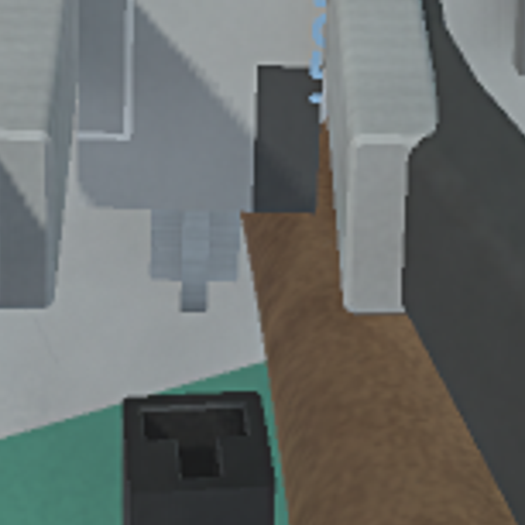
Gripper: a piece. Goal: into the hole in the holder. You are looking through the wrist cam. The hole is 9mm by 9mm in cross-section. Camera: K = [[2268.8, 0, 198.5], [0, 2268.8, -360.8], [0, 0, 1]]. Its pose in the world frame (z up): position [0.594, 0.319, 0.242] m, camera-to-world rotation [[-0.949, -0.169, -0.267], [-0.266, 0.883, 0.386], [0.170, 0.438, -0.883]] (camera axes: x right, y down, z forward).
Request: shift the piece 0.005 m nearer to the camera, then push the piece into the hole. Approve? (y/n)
No. Tilt the piece's back end 2.6° nearer to the camera, pivoting on its tip. Turn it 5.3° anticlockwise, as seen from its back end. Then make that move, and slide it straight in.

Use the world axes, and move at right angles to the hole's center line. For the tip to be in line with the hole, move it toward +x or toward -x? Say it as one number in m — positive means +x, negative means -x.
0.001

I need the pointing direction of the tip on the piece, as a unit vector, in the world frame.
[-0.22, 0.96, 0.15]

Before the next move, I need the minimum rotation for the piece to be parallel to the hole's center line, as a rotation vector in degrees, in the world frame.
[-2, -1, 1]

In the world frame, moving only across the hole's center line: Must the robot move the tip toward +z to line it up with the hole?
yes

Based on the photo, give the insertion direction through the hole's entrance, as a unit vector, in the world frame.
[-0.24, 0.96, 0.11]
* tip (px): (193, 288)
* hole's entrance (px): (196, 440)
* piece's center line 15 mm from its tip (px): (198, 136)
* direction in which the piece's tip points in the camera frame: [-0.03, 0.96, 0.30]
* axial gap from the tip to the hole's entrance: 0.012 m
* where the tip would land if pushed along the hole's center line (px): (192, 400)
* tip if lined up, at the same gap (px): (198, 325)
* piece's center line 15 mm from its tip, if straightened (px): (195, 141)
